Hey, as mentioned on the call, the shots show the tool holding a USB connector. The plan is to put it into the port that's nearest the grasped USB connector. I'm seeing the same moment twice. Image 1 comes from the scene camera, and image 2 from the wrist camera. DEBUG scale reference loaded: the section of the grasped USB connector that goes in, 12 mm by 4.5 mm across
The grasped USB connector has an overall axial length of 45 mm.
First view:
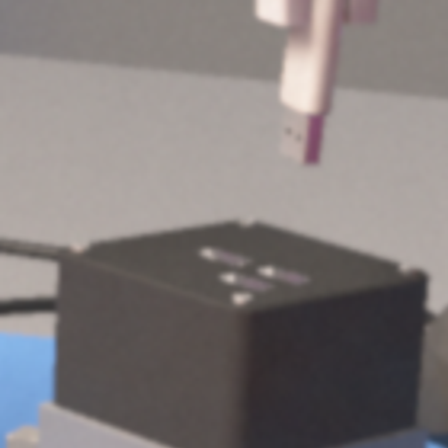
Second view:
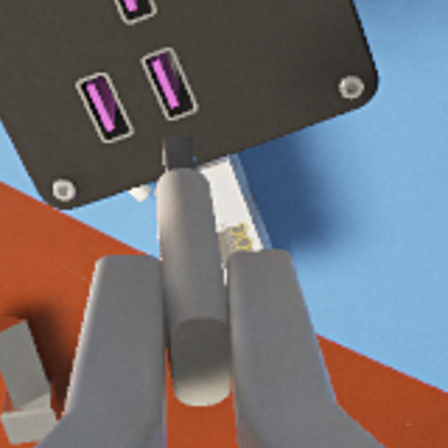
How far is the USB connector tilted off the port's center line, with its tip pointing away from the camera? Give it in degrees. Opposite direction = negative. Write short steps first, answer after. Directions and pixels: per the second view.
If it were straight, the USB connector would be seen about 29° from end-on
It's seen about 32° from end-on
Its tail end leans 32 - 29 = 3° farther from the camera, so its tip points closer to the camera
Answer: -3

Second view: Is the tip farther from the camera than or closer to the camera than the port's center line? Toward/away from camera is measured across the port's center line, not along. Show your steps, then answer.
The second view: tip at (179, 169), port at (169, 84)
The first view: tip at (299, 158), port at (283, 275)
Let g be the gap along the axis, d the offset away from the second view's camera, and s the offset to the right in the second view
s ≈ 1.0 mm
In the second view it looks 13.3 mm out along the axis: 0.41 g + 0.91 d - 0.01 s = 13.3
In the first view it looks 27.1 mm out along the axis: 0.97 g - 0.21 d + 0.11 s = 27.1
Solving: g = 28.2 mm, d = 1.9 mm
Answer: farther

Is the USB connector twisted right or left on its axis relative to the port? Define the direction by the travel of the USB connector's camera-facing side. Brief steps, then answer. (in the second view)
Across its tip, its midline runs from (164, 170) to (193, 168)
Matched to the port, that would run from (165, 174) to (192, 164)
So it's rolled about 19° right
Answer: right

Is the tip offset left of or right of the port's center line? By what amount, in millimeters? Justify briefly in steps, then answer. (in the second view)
Tip at (179, 169), port at (169, 84)
Gap along the axis ≈ 28.2 mm
Pushed straight in, it lands at (175, 93)
Its miss has a component of 5.5 px right
Scale that way ≈ 5.58 px/mm
Offset = 5.5 / 5.58 = 1.0 mm
Answer: 1.0 mm right
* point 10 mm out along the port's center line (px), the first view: (286, 233)
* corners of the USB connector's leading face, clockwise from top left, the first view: (279, 151), (296, 151), (319, 165), (302, 165)
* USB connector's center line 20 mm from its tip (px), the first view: (310, 73)
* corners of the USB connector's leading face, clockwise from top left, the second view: (163, 137), (192, 135), (194, 200), (166, 202)
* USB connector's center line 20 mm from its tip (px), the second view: (187, 244)
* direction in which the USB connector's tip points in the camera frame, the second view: [-0.10, -0.43, 0.90]
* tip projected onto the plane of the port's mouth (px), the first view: (291, 277)

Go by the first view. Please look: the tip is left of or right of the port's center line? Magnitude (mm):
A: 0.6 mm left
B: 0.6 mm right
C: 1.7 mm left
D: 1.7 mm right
D

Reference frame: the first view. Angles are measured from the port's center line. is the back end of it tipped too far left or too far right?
right

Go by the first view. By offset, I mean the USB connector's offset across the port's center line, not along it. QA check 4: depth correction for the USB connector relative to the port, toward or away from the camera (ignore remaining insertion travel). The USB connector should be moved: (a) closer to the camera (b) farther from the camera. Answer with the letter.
b
